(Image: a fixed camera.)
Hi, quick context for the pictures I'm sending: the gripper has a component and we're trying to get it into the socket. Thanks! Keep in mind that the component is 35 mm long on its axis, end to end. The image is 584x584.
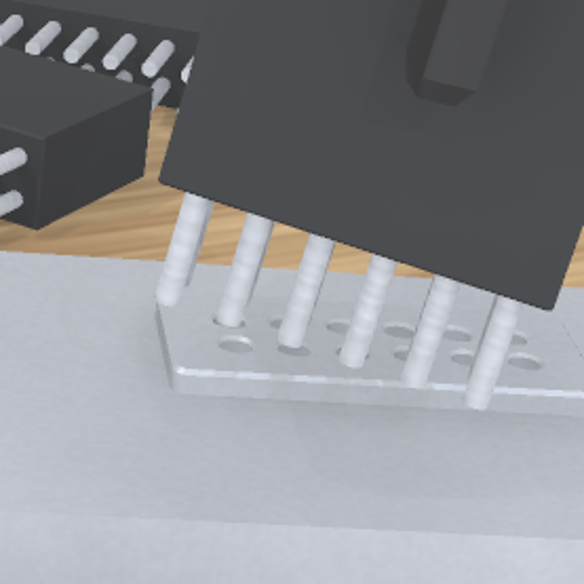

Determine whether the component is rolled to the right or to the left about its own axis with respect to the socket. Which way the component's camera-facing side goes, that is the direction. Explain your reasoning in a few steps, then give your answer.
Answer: Across its leading end, its midline runs from [172, 290] to [476, 392]
Matched to the socket, that would run from [170, 307] to [473, 374]
So it's rolled about 17° to the left
=> Left
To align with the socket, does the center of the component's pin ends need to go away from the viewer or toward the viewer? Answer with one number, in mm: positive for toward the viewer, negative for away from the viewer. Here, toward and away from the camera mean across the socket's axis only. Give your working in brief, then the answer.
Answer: Leading end at [323, 341], socket at [376, 340]
Gap along the axis ≈ 7.0 mm
Pushed straight in, it lands at [312, 420]
Its miss has a component of 88.4 px toward the viewer
Scale that way ≈ 4.98 px/mm
Offset = 88.4 / 4.98 = 17.8 mm
=> -17.8
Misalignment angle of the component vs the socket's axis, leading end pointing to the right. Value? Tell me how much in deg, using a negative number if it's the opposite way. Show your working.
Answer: Leading end at [323, 341]
20 mm back along its center line: [398, 109]
If it were straight, that would be at [357, 103]
The difference has a component of 41.4 px to the right
At about 13.09 px/mm, that's 41.4 / 13.09 = 3.2 mm
Its top leans asin(3.2 / 20) = 9° that way, so its leading end points to the left
=> -9
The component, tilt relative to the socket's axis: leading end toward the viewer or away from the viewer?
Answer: Toward
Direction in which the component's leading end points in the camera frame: [-0.27, 0.91, 0.31]
